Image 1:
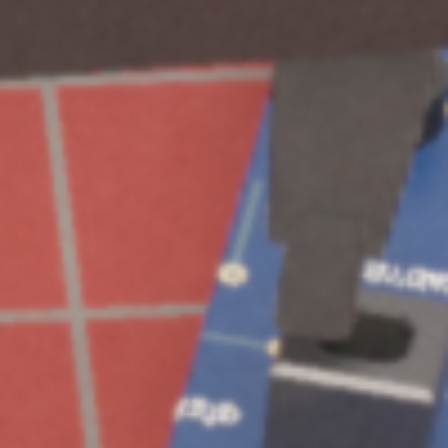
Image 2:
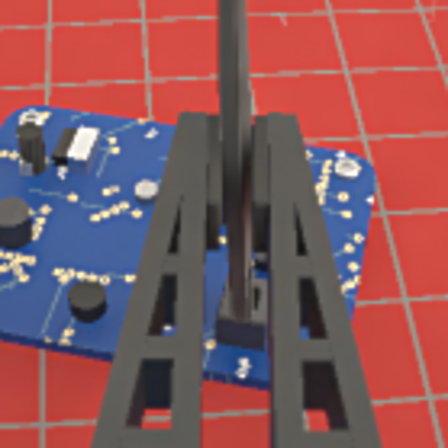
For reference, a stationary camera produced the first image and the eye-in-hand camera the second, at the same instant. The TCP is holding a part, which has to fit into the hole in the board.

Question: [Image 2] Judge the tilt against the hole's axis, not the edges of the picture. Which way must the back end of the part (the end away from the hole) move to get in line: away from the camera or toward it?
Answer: Toward it
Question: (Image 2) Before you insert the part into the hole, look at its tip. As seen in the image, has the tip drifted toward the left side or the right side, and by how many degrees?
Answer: The right side, 3 degrees
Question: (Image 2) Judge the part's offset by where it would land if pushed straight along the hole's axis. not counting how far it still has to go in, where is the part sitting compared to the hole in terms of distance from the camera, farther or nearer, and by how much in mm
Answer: nearer, 2.8 mm
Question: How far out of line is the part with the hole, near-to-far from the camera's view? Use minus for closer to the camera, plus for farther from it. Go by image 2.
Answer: -2.8 mm
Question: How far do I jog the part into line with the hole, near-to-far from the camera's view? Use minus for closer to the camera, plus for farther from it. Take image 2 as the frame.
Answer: +2.8 mm
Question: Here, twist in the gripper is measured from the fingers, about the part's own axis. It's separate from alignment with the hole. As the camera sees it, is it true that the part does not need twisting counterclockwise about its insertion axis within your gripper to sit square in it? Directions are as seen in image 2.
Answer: No
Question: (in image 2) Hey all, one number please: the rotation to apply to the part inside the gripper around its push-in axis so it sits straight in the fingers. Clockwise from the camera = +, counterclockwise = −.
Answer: -8°
